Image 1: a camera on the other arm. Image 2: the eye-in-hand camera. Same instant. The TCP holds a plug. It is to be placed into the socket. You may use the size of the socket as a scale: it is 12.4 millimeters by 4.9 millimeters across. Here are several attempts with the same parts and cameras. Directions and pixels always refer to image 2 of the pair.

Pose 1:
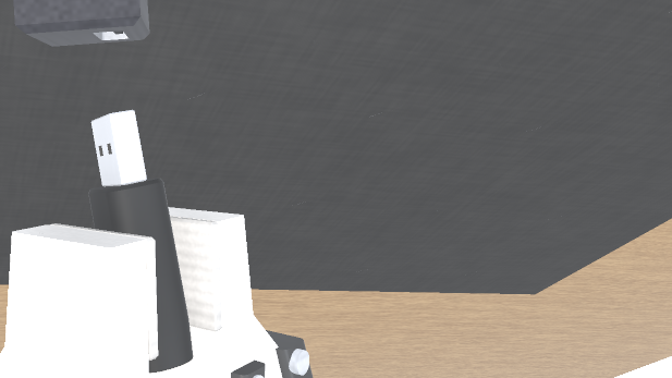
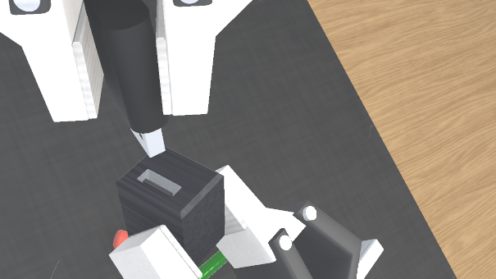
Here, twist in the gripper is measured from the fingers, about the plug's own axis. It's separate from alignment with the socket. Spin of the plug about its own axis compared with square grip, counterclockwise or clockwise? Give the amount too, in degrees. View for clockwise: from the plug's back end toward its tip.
Counterclockwise, 27°

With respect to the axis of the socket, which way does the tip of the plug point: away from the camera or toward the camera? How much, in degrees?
Away, 6°

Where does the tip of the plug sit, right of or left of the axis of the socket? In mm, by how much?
Left, 1.3 mm

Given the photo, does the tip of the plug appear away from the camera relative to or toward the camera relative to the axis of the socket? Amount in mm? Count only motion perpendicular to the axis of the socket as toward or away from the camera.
Away, 3.2 mm

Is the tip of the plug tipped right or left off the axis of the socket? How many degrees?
Right, 3°

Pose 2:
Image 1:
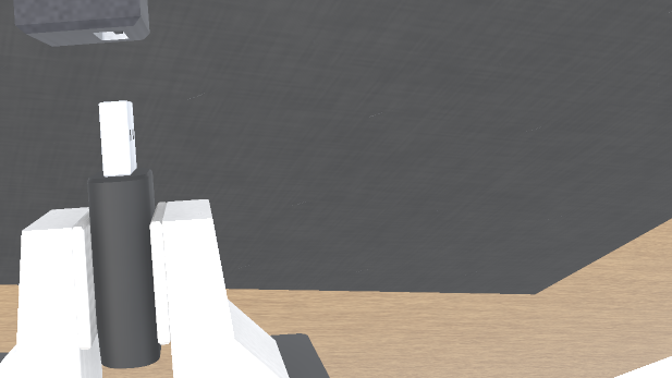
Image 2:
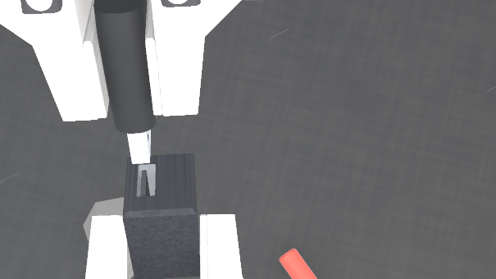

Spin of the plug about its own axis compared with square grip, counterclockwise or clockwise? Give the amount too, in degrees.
0°

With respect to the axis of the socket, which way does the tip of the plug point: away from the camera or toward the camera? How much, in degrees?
0°

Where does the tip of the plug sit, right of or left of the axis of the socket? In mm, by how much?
0.0 mm

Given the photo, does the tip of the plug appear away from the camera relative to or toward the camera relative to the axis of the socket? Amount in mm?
0.0 mm

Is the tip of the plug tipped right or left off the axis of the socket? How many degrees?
0°

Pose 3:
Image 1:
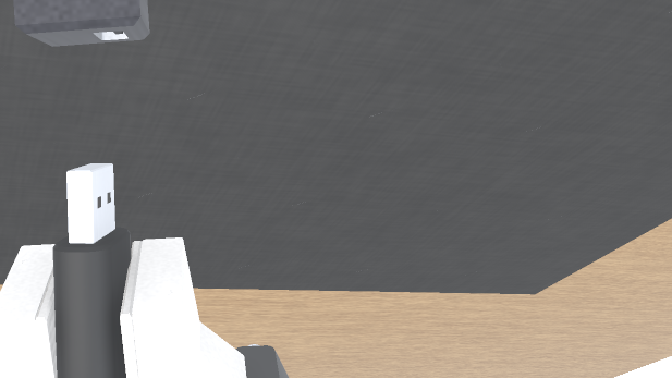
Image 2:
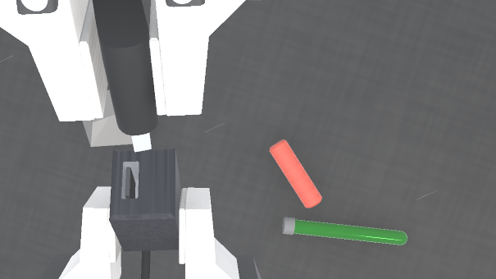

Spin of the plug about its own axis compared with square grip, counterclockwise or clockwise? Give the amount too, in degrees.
Counterclockwise, 10°

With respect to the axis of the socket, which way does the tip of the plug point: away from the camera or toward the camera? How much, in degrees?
Toward, 1°

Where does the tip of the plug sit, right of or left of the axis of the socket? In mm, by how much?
Right, 6.0 mm

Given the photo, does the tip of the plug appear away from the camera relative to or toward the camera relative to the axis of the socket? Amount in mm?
Away, 1.2 mm

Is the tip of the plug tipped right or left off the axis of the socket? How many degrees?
Left, 2°

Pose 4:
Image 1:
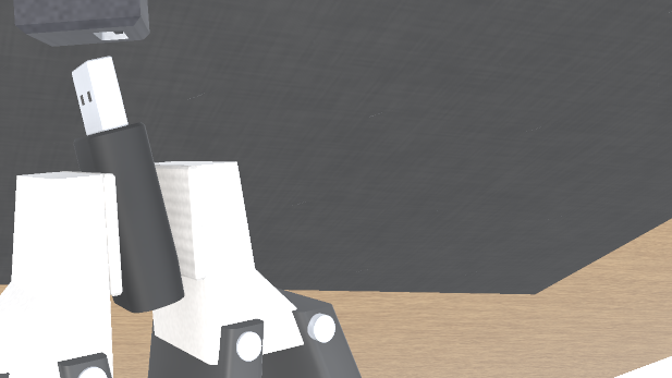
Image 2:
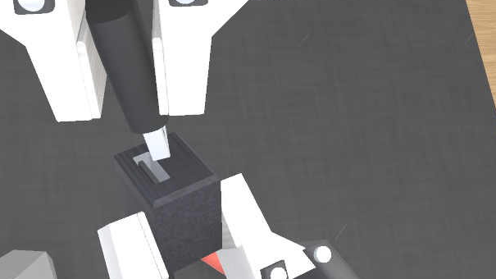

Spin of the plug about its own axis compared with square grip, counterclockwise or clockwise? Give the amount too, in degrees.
Counterclockwise, 6°

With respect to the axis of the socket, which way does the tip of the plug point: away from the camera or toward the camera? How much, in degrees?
Away, 4°

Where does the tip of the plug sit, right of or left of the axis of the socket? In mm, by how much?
Right, 3.0 mm

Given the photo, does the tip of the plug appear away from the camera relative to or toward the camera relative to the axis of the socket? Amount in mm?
Away, 4.0 mm

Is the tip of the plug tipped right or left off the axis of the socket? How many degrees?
Right, 9°
